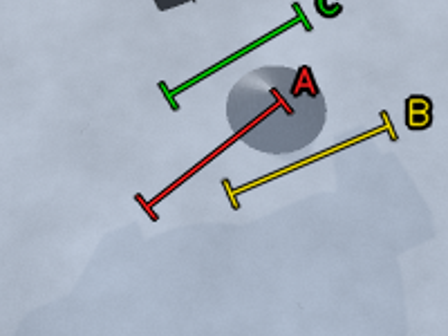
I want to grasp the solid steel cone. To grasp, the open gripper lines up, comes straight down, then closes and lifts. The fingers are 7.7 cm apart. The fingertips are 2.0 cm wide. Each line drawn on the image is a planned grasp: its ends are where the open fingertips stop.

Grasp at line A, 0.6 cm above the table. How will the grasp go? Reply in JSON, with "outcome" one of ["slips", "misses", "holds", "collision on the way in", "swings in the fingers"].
{"outcome": "collision on the way in"}
